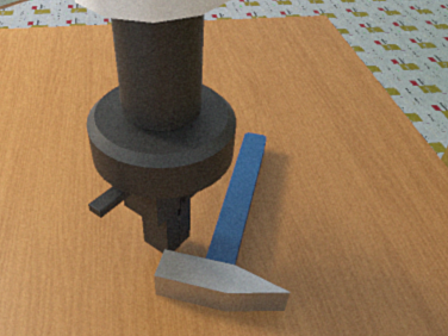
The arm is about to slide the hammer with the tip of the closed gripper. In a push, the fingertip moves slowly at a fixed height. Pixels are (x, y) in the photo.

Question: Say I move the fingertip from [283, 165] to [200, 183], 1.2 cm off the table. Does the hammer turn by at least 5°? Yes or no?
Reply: Yes
